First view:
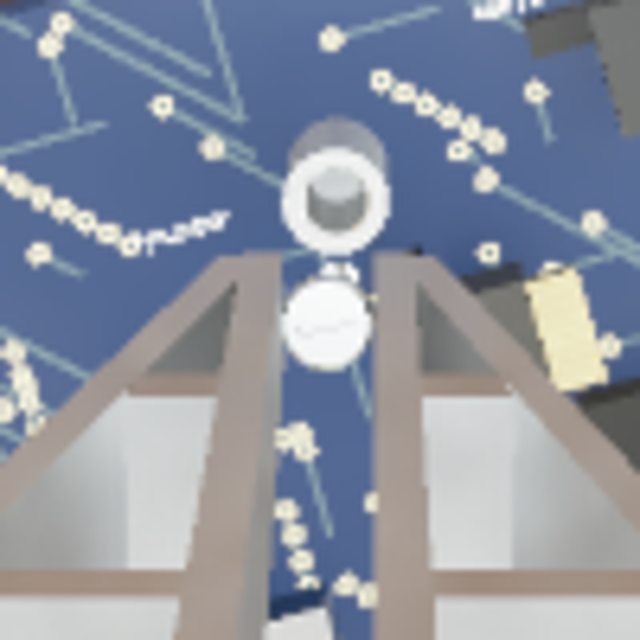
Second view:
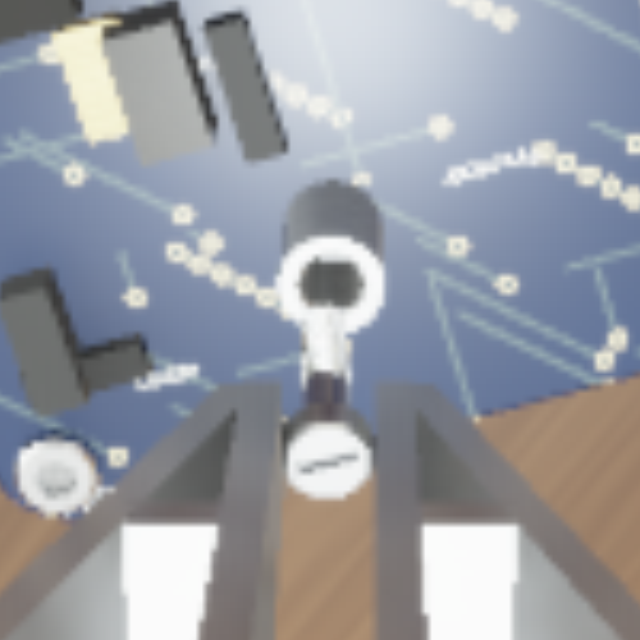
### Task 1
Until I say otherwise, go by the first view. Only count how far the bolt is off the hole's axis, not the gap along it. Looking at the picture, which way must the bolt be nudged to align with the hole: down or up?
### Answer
Up

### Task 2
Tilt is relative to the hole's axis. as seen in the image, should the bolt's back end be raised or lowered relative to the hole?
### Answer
it should be lowered.
